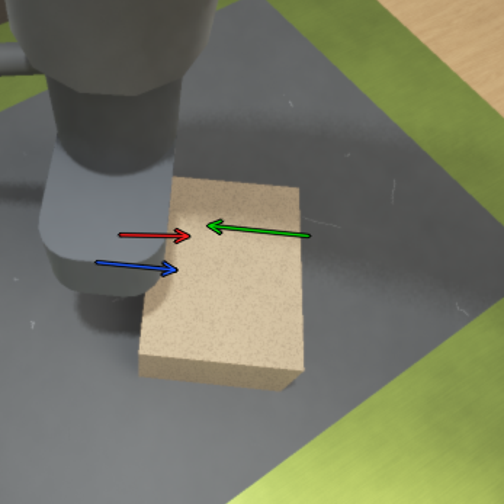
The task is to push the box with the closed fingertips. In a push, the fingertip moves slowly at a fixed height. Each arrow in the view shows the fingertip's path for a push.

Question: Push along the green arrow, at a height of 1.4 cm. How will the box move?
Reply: It slides, and turns counterclockwise by about 35° (seen from above).
